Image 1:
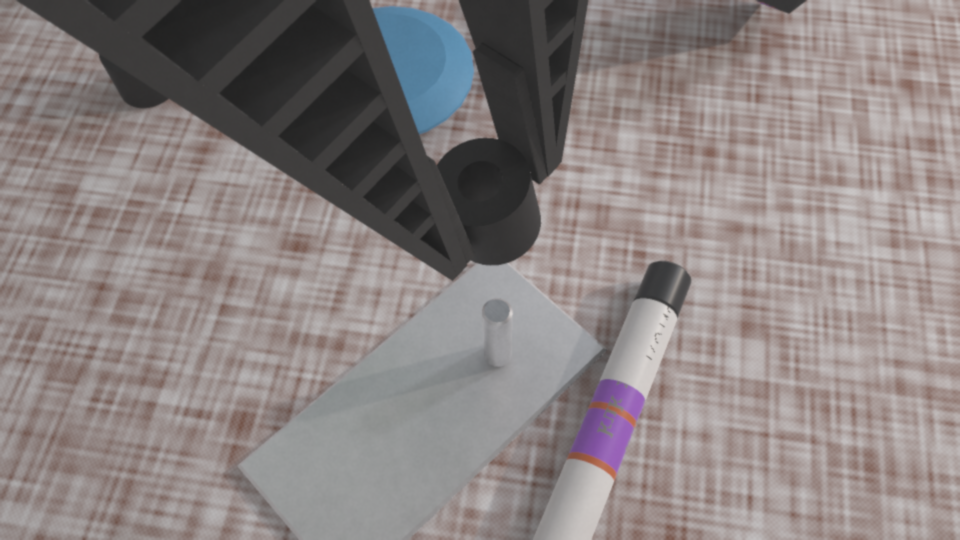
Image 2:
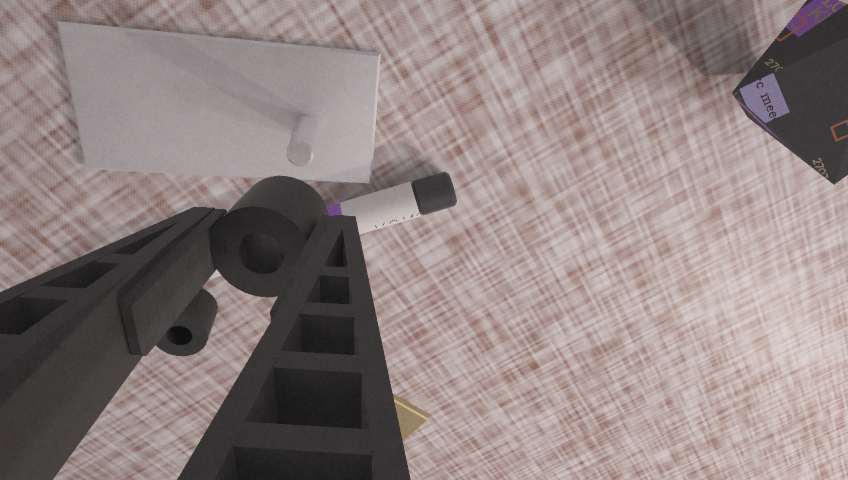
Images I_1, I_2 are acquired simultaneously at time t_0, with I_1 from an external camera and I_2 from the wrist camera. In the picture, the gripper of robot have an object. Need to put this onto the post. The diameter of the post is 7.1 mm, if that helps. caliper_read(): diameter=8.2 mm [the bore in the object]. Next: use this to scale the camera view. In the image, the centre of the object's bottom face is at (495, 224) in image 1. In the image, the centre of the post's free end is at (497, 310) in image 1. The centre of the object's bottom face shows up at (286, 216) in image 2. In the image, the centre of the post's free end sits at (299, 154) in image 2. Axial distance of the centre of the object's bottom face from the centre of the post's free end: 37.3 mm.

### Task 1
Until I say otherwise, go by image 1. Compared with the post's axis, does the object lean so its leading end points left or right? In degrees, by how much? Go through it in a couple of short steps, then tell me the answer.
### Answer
Leading end at (495, 224)
10 mm back along its center line: (486, 199)
If it were straight, that would be at (494, 194)
The difference has a component of 8.4 px left
At about 5.49 px/mm, that's 8.4 / 5.49 = 1.5 mm
Its tail end leans asin(1.5 / 10) = 9° that way, so its leading end points right
So: Right, 9 deg

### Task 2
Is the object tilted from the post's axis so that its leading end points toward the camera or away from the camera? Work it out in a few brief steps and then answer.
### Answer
Leading end at (495, 224)
10 mm back along its center line: (486, 199)
If it were straight, that would be at (494, 194)
The difference has a component of 3.8 px toward the camera
At about 4.57 px/mm, that's 3.8 / 4.57 = 0.8 mm
Its tail end leans asin(0.8 / 10) = 5° that way, so its leading end points away from the camera
So: Away
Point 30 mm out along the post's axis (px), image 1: (495, 243)
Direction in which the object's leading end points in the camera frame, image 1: [0.18, 0.41, 0.90]
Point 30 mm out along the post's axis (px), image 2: (289, 202)
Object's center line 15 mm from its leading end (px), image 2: (263, 249)
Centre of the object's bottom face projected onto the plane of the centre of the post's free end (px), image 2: (299, 154)
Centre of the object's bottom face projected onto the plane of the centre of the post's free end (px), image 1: (496, 310)
